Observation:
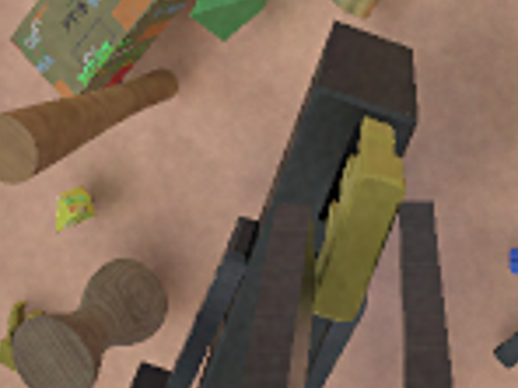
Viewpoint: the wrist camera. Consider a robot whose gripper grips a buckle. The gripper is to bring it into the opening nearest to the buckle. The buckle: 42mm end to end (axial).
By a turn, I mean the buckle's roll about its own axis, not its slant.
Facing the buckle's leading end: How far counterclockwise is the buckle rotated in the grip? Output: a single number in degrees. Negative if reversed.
21

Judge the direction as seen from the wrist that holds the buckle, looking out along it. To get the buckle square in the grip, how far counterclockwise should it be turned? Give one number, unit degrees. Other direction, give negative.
21
